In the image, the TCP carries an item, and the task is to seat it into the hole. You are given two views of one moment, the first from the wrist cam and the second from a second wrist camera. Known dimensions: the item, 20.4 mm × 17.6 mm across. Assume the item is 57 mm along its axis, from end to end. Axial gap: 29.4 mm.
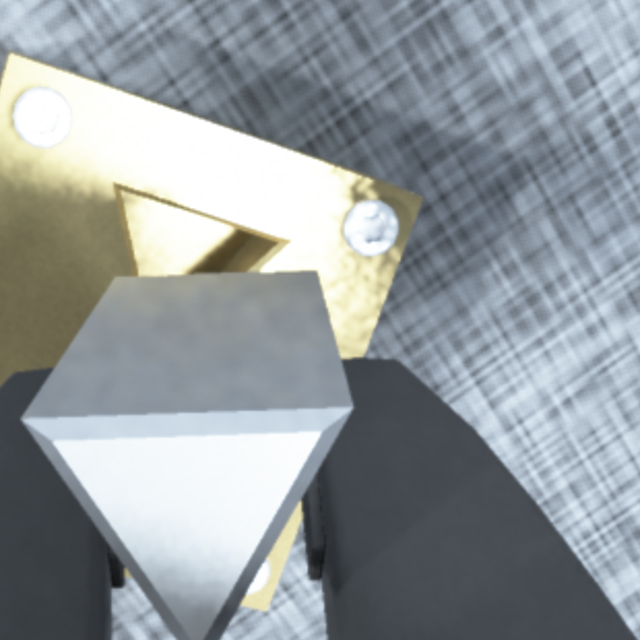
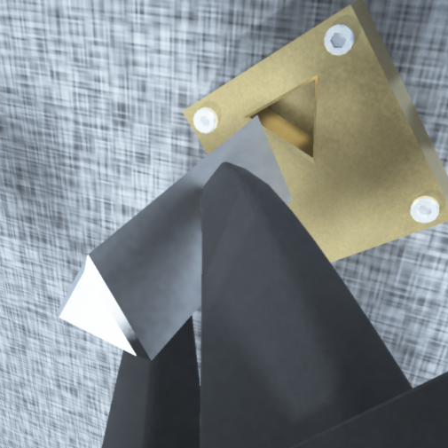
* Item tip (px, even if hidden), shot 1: (219, 328)
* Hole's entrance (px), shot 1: (186, 264)
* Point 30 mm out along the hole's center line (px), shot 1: (226, 319)
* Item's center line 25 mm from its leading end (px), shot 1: (209, 387)
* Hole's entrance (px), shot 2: (290, 119)
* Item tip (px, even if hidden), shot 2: (256, 161)
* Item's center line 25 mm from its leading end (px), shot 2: (197, 217)
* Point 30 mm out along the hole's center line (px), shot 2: (253, 157)
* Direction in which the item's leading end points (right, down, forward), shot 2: [0.52, -0.55, 0.65]
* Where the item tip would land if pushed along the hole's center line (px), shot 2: (292, 124)
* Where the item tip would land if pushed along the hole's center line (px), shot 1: (181, 273)
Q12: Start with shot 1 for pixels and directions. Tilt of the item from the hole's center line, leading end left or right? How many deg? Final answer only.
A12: 11 deg right
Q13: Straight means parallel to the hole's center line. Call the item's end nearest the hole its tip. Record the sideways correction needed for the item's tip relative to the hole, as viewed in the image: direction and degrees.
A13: Left, 11°
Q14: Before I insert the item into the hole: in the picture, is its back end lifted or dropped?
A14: Lifted
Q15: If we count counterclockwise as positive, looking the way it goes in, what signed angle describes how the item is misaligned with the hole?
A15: 21°
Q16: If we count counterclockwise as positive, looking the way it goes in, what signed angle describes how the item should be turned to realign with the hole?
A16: -21°
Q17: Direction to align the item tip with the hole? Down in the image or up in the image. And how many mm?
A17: 1 mm up
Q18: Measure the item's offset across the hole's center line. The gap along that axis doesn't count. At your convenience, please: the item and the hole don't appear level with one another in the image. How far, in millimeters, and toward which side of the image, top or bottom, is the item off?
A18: Toward the bottom, 1 mm
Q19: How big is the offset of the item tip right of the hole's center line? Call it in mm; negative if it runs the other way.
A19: -1
